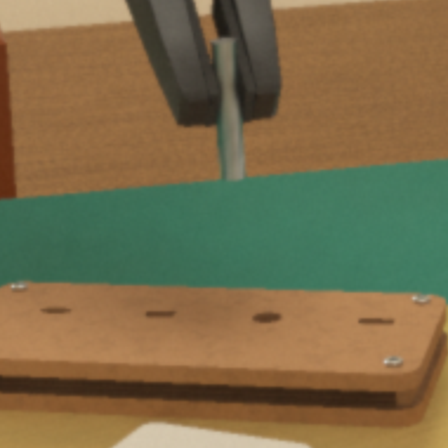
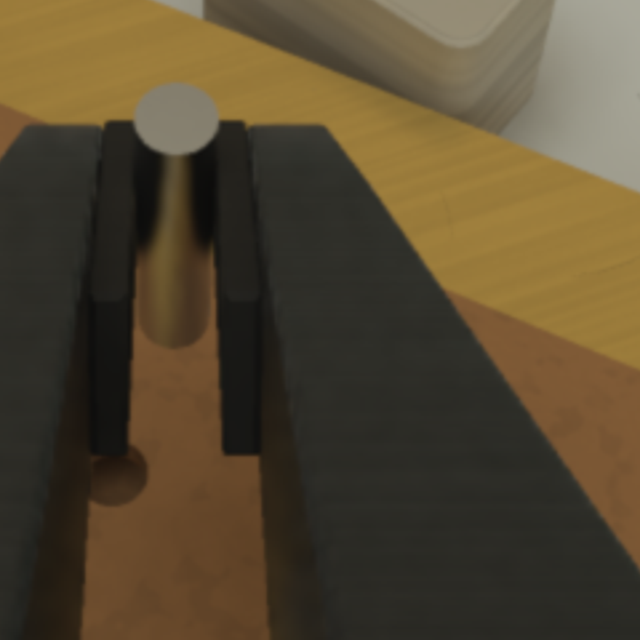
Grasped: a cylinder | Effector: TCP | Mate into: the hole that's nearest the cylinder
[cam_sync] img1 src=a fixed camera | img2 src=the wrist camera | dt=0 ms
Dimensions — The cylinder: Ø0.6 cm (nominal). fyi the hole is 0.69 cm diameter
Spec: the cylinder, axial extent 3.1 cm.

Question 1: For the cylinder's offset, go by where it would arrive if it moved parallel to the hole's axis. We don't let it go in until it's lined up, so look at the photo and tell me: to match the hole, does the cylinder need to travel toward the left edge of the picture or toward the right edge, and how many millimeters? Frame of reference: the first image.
Toward the right edge, 5.9 mm
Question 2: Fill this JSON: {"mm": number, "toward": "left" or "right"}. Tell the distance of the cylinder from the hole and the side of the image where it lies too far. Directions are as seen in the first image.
{"mm": 5.9, "toward": "left"}
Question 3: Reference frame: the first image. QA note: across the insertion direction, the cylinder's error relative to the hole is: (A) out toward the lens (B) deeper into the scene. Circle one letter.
A
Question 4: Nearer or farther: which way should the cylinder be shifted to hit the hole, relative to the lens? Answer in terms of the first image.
Farther
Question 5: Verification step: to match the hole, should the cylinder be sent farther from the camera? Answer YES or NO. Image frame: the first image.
YES
